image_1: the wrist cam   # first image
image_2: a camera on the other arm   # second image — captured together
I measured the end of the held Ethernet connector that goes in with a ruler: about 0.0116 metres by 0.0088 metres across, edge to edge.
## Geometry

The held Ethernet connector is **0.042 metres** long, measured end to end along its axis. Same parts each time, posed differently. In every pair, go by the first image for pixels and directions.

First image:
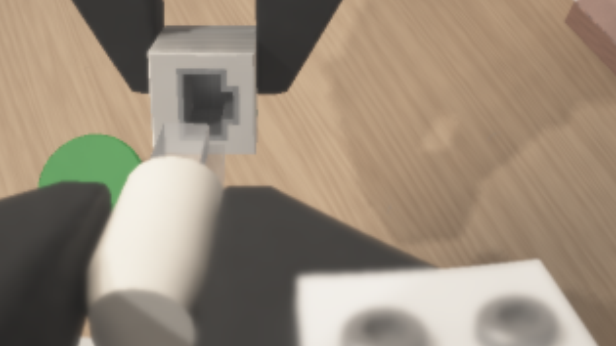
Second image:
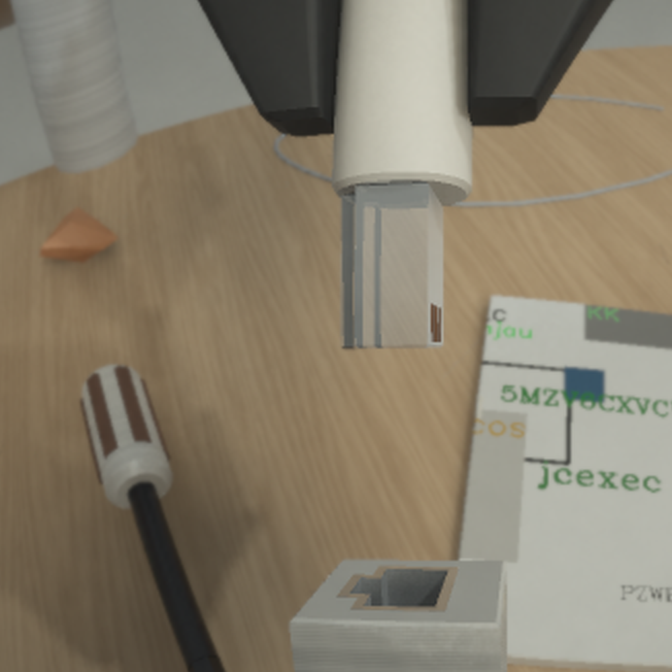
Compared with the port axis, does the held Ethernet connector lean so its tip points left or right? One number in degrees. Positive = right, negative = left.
0.0
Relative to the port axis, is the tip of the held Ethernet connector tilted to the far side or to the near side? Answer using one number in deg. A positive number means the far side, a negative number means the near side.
0.0
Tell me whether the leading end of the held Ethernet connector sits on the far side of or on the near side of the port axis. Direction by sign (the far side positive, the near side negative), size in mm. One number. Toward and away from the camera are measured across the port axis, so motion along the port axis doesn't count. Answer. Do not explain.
0.0
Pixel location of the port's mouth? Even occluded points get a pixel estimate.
(202, 105)
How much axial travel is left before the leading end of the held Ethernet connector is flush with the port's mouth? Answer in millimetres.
24.0 mm

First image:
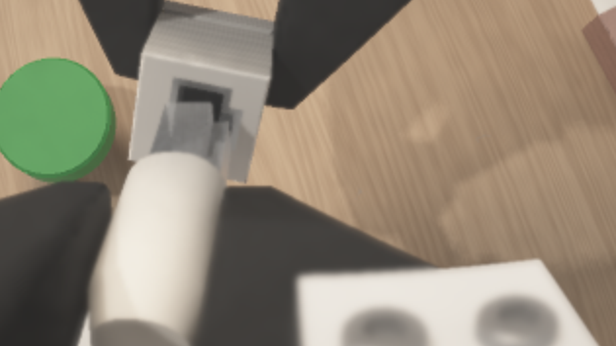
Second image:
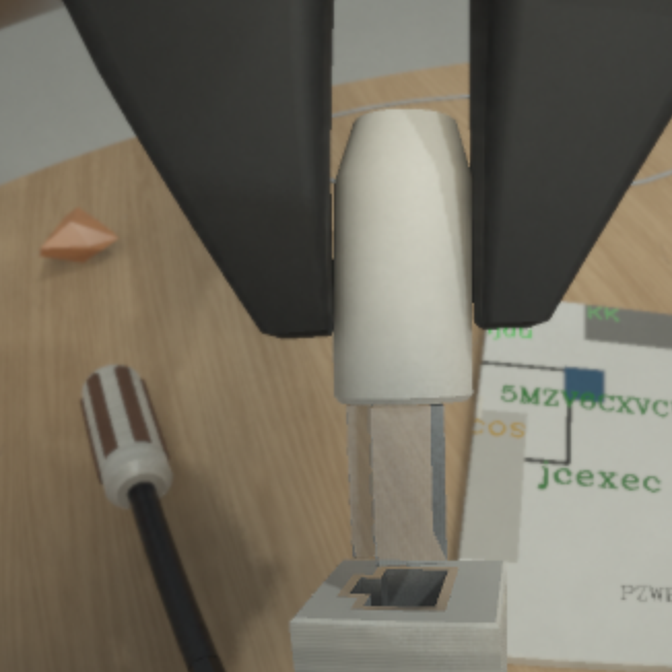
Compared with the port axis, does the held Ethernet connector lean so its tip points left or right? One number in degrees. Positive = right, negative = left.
0.1
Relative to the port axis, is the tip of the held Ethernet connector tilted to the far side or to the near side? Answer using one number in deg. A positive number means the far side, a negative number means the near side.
0.1
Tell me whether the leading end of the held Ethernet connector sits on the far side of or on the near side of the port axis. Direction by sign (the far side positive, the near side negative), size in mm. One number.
-0.1
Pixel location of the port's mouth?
(195, 122)
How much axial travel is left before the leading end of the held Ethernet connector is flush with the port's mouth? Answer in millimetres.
4.0 mm

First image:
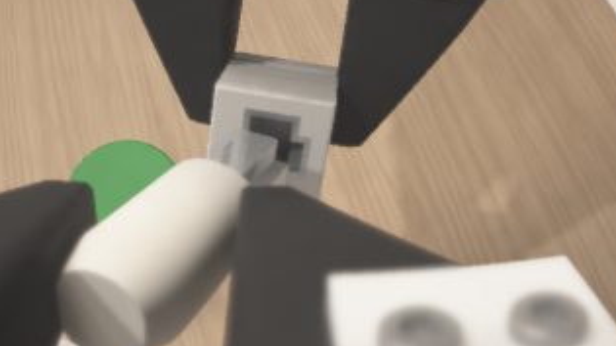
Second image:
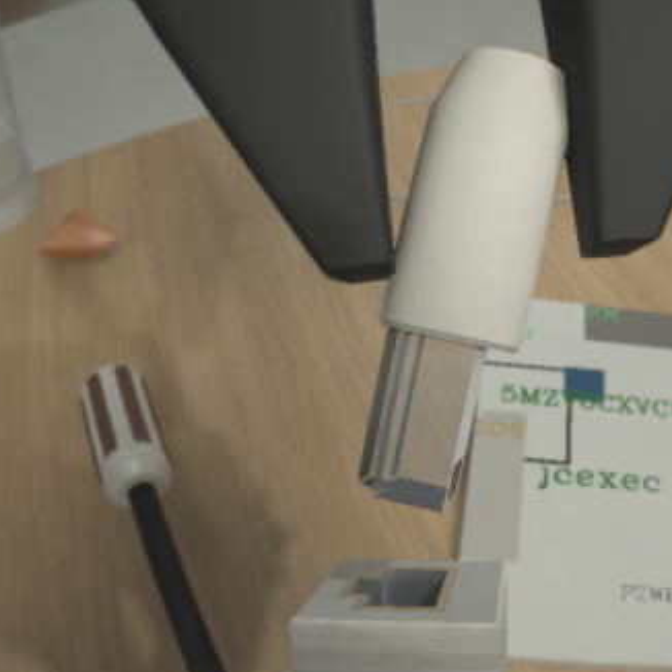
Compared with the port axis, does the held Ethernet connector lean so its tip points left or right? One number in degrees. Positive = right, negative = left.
12.6
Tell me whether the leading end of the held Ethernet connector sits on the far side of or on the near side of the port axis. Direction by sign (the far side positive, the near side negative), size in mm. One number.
-1.2
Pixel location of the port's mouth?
(267, 152)
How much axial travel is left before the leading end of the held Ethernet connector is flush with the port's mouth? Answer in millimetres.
10.1 mm
